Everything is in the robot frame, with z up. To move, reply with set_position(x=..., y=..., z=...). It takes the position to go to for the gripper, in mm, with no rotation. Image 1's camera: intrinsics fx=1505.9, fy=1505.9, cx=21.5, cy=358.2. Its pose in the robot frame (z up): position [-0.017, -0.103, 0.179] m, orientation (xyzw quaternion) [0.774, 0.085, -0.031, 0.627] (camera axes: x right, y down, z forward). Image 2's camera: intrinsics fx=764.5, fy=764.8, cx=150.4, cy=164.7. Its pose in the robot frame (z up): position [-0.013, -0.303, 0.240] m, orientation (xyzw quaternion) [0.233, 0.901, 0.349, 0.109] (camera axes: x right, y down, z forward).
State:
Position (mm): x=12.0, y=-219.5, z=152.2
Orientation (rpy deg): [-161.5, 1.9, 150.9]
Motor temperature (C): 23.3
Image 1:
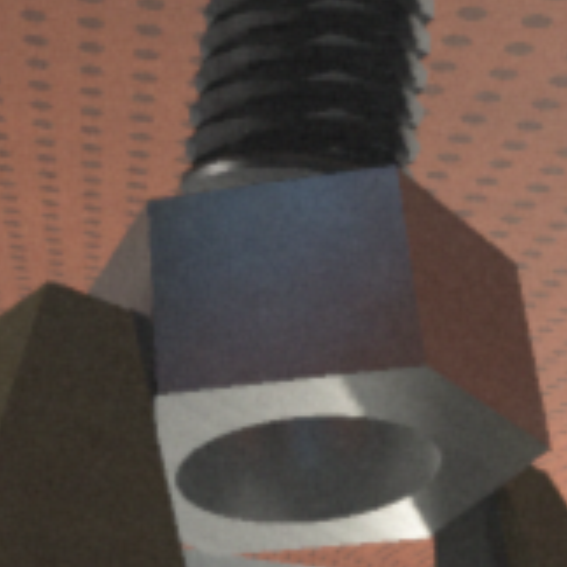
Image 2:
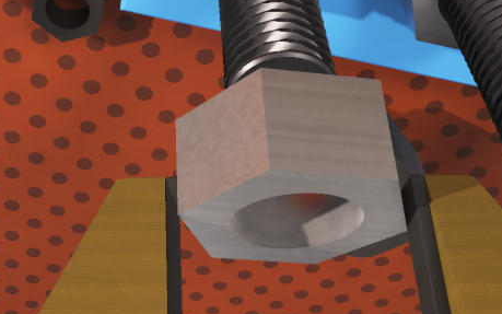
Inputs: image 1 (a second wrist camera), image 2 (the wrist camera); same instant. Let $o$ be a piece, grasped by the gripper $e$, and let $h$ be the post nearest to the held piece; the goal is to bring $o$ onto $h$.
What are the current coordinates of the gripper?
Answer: x=12.0, y=-219.5, z=152.2
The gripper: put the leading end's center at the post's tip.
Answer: set_position(x=11.8, y=-219.6, z=145.0)
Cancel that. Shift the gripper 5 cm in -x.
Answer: set_position(x=-38.0, y=-219.5, z=152.2)
